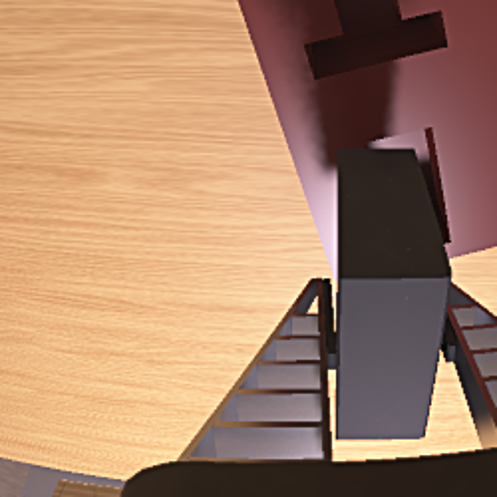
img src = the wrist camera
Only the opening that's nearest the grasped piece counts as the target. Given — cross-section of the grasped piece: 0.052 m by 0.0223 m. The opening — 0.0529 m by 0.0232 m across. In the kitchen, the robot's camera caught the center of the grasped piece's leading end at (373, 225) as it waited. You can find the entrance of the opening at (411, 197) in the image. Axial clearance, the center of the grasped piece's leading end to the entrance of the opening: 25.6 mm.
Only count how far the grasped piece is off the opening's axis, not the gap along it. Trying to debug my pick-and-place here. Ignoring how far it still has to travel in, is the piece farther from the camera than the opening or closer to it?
Closer
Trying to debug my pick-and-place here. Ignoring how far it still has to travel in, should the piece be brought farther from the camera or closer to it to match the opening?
Farther
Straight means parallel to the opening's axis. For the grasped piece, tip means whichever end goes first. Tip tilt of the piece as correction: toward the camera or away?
As correction, the tip should be tilted 9.0° toward the camera.
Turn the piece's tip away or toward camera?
toward
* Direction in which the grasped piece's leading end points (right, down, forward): [0.06, -0.38, 0.92]
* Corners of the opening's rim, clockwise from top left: (363, 143), (431, 126), (451, 242), (392, 256)
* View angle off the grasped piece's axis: 31.3 degrees
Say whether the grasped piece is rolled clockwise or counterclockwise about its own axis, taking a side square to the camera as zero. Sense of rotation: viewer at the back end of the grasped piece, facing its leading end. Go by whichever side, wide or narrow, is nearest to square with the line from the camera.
Clockwise
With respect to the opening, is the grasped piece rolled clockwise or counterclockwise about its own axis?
Clockwise
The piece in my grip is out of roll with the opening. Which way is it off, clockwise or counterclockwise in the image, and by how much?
Clockwise, by 14.1°.
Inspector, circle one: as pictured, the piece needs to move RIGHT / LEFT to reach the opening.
Right
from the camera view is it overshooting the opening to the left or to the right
to the left
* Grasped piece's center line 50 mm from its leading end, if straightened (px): (393, 355)
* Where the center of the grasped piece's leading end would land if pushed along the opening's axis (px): (365, 177)
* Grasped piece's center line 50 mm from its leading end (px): (384, 334)
